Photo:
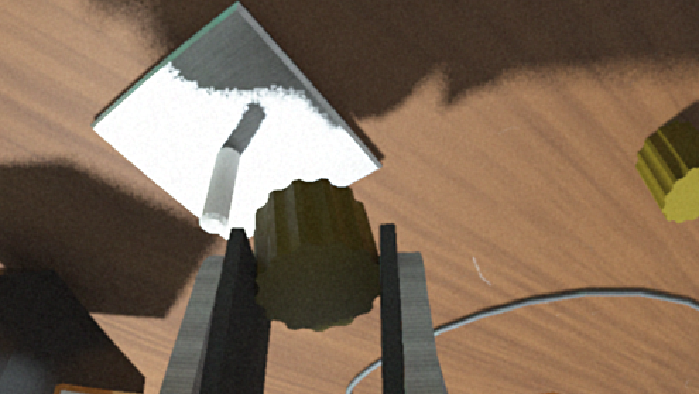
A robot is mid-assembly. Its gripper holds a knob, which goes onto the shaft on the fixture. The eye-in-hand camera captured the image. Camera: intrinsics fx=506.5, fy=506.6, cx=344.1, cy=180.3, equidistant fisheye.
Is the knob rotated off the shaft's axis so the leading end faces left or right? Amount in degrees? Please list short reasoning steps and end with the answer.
Leading end at [310, 224]
10 mm back along its center line: [316, 265]
If it were straight, that would be at [308, 271]
The difference has a component of 6.2 px right
At about 6.53 px/mm, that's 6.2 / 6.53 = 0.9 mm
Its rear end leans asin(0.9 / 10) = 5° that way, so its leading end points left
Answer: Left, 5°
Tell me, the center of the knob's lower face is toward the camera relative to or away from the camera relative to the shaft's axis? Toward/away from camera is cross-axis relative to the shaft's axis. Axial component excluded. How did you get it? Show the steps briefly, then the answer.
Leading end at [310, 224], shaft at [213, 226]
Gap along the axis ≈ 1.9 mm
Pushed straight on, it lands at [310, 216]
Its miss has a component of 22.5 px toward the camera
Scale that way ≈ 3.96 px/mm
Offset = 22.5 / 3.96 = 5.7 mm
Answer: Toward
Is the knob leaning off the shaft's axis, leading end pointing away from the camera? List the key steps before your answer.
If it were straight, the knob would be seen about 47° from end-on
It's seen about 39° from end-on
Its rear end leans 47 - 39 = 8° toward the camera, so its leading end points away from the camera
Answer: Yes
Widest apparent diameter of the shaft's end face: 20 px
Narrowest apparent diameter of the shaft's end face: 13 px
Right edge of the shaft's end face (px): [223, 227]
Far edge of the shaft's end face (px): [213, 233]
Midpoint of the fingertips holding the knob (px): [319, 271]
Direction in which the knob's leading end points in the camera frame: [-0.15, -0.56, 0.81]
